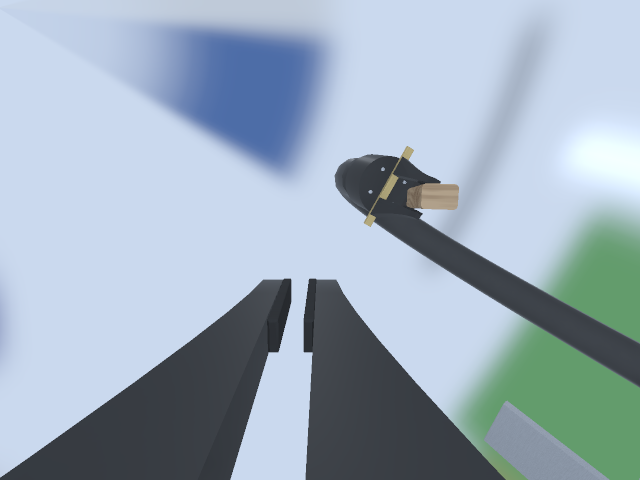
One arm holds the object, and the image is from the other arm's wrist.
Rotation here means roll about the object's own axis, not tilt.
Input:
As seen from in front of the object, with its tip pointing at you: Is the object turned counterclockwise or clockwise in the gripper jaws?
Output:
counterclockwise
